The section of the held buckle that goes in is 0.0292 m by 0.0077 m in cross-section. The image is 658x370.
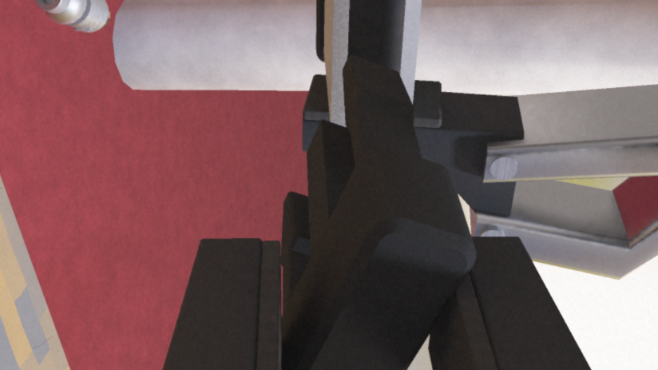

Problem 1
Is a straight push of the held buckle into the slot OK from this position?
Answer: Not yet. Roll the held buckle 21° anticlockwise, as seen from its back end. Move the held buckle 8.2 mm to the right and 9.2 mm nearer to the camera. Then push it straight in.

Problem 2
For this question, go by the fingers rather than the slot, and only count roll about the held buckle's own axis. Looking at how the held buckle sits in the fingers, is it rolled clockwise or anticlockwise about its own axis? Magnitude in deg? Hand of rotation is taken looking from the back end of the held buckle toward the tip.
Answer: Clockwise, 21°
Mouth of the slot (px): (376, 30)
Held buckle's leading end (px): (338, 142)
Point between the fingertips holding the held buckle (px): (357, 295)
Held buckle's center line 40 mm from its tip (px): (358, 331)
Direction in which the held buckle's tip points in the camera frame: [-0.01, -0.57, 0.82]
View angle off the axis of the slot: 22°

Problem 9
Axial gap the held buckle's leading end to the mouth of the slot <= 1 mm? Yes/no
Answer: No
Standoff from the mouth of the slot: 16.1 mm
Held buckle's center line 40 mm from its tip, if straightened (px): (358, 330)
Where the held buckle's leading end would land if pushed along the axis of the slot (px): (333, 93)
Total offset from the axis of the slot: 12.4 mm
